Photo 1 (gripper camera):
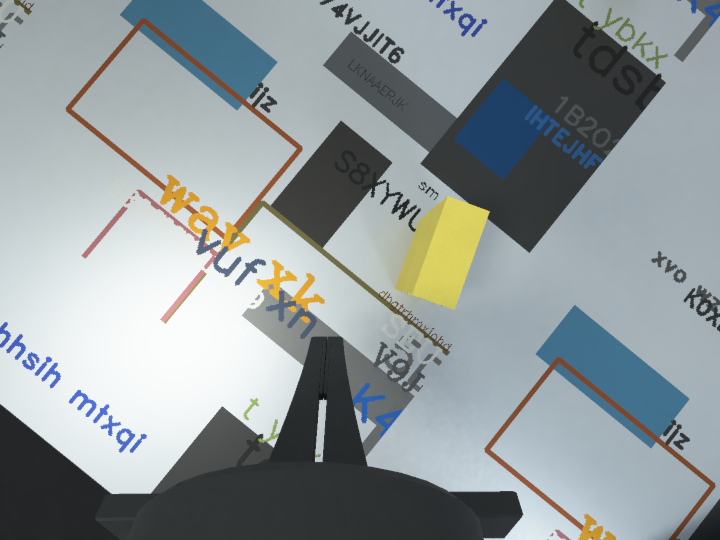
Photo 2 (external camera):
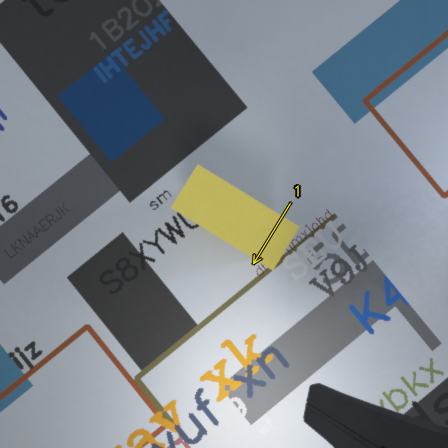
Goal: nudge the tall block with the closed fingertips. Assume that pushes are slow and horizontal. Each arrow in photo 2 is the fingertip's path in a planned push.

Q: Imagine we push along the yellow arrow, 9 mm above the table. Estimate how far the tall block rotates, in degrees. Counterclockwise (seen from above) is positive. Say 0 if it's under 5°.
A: -35
